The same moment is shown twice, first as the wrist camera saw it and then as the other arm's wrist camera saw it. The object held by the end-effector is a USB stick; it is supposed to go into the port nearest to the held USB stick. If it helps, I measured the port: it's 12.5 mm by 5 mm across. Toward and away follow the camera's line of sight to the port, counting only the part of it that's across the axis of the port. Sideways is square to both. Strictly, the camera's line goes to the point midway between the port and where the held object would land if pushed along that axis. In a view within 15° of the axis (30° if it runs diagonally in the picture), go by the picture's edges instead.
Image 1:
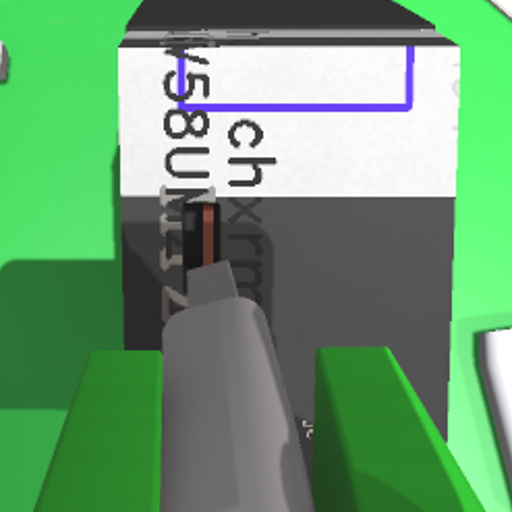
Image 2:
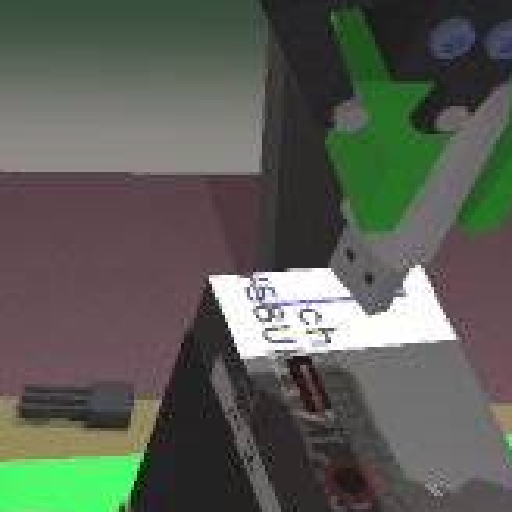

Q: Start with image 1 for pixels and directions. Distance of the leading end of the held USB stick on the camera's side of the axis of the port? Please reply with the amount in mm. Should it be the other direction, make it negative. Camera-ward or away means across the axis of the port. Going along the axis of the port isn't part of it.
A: 2
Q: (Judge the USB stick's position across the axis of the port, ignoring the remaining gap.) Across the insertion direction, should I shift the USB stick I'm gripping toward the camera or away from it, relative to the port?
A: I should shift it away from the camera.
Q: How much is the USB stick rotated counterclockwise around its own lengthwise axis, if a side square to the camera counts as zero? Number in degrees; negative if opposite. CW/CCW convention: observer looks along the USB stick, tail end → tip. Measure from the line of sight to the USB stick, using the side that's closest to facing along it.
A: 9
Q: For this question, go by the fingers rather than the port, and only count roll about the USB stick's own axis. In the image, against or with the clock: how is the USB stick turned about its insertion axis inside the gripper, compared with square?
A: against the clock
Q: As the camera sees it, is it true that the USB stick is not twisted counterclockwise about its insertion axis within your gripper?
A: No
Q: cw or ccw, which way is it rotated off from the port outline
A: ccw
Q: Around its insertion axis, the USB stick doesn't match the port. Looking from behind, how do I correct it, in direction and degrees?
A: Clockwise by 15°
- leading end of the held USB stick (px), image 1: (222,317)
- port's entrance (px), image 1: (201,248)
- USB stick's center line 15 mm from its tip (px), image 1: (232,400)
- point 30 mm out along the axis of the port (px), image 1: (197,377)
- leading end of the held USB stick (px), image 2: (357,288)
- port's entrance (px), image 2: (308,383)
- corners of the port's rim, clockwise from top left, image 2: (283,357), (309,355), (333,410), (307,412)
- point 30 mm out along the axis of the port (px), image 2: (364,259)
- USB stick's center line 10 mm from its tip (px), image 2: (380,244)
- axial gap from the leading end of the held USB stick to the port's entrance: 21 mm
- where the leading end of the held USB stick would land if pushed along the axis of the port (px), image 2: (318,375)
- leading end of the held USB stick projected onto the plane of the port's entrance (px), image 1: (220,236)
